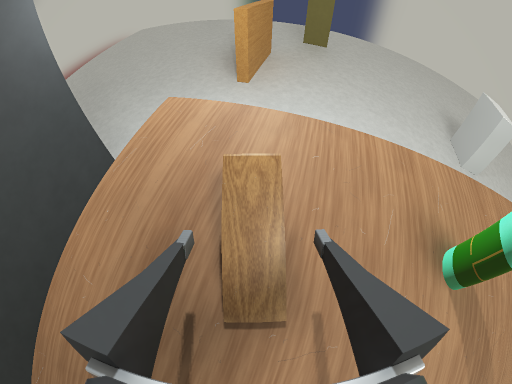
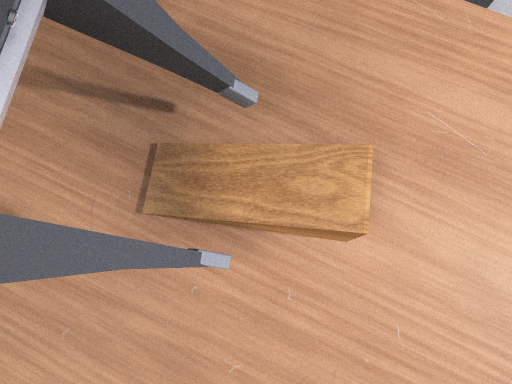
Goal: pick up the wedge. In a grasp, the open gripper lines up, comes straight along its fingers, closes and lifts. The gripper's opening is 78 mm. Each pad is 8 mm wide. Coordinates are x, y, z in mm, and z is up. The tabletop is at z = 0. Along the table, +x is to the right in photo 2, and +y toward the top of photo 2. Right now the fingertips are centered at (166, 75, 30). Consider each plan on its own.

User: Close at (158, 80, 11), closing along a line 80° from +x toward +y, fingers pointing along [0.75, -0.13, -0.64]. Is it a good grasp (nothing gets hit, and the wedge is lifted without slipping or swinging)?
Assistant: Yes.

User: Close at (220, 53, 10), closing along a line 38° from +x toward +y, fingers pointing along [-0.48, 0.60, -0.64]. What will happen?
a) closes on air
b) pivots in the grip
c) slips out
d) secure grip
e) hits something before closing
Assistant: c

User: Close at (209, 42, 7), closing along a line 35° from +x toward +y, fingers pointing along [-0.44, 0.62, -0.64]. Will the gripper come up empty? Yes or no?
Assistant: Yes

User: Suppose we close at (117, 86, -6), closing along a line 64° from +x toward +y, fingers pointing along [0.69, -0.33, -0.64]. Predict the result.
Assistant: A finger hits the table on the way in.

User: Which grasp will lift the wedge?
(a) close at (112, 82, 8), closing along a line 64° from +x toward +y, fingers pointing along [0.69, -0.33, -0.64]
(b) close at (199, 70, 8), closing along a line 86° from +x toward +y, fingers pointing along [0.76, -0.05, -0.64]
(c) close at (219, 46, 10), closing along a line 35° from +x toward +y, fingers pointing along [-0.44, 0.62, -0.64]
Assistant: (b)

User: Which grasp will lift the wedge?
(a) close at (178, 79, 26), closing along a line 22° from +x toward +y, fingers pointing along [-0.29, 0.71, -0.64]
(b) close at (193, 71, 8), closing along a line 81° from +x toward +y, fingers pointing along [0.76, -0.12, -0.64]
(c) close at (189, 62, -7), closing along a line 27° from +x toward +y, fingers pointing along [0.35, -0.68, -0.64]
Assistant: (b)
